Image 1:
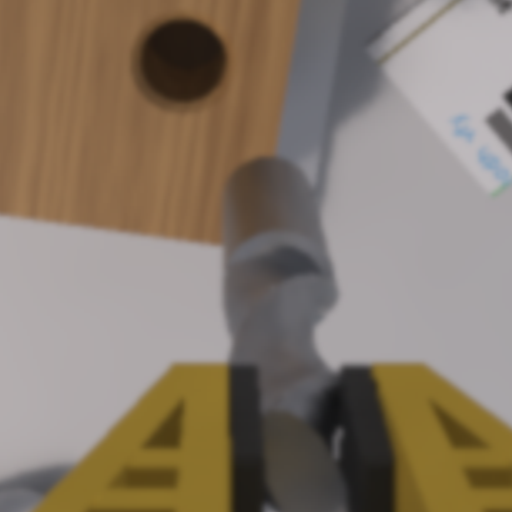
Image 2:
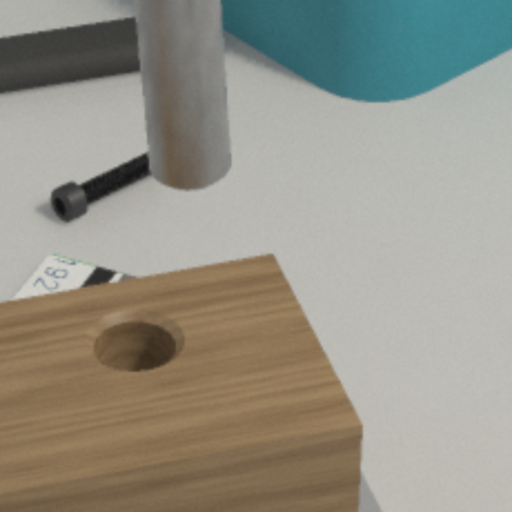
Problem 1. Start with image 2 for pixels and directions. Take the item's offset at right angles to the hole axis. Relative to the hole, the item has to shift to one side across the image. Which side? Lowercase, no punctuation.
left
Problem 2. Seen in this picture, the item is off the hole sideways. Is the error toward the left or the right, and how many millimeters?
Toward the right, 8.4 mm
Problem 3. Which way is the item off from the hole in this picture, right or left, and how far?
Right, 8.4 mm
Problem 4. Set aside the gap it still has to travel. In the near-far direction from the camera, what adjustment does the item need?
Move it nearer the camera.
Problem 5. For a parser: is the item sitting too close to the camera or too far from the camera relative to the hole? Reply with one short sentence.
It is too far from the camera.
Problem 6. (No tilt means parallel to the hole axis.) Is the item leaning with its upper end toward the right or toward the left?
Its upper end is leaning toward the left.
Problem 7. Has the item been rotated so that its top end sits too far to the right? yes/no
no
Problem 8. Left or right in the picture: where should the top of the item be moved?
Right
